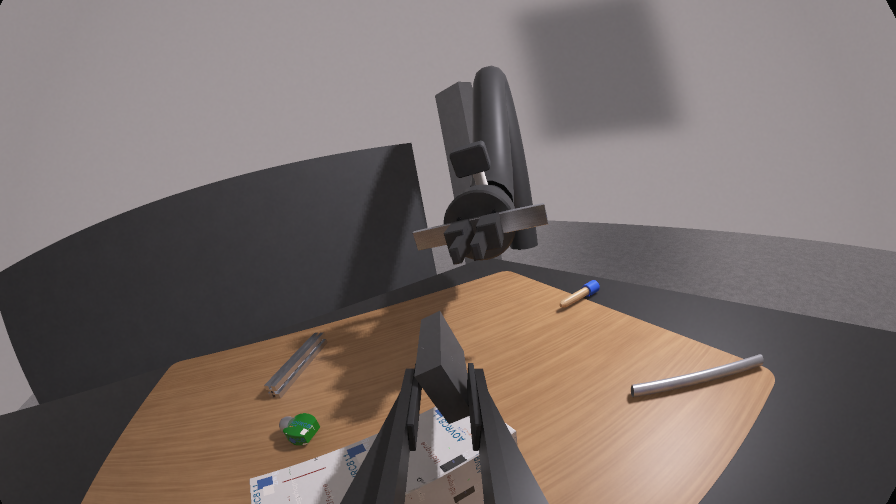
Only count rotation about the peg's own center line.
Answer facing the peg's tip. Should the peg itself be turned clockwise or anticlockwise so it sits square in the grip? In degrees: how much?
Anticlockwise, 28°

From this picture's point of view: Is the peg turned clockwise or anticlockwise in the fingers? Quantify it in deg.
Anticlockwise, 28°

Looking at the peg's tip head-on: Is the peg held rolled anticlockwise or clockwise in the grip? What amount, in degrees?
Clockwise, 28°
